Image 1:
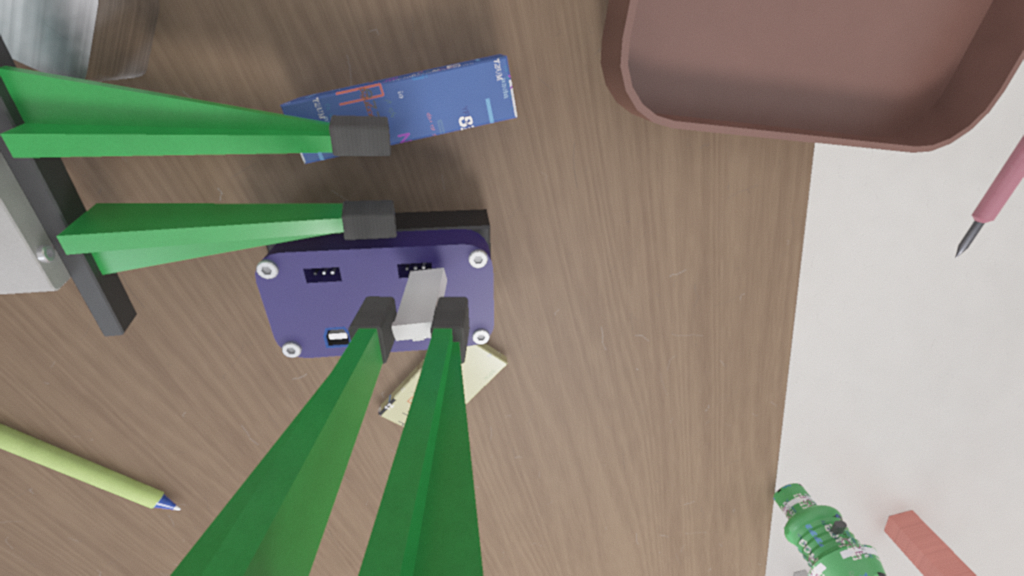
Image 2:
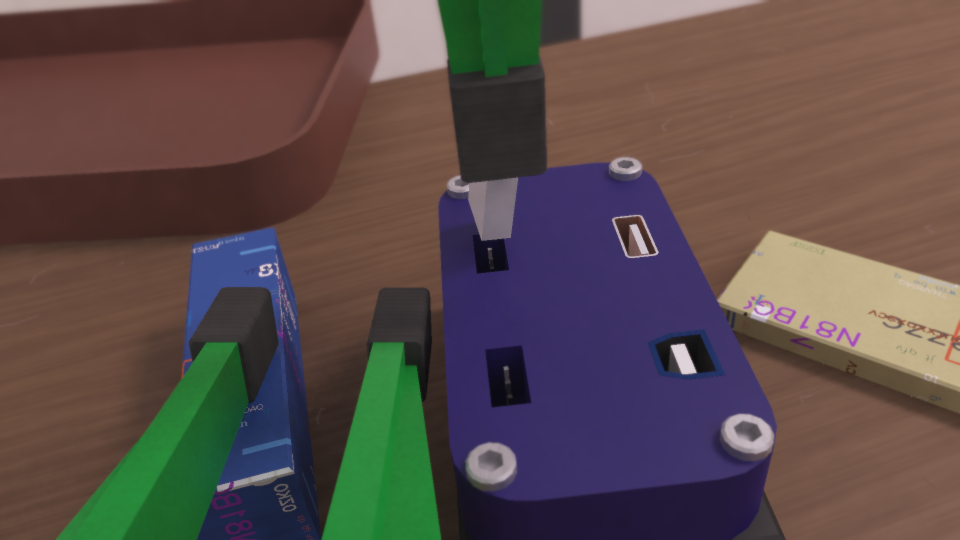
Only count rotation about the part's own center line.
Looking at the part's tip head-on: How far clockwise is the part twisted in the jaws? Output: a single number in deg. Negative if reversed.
8.0
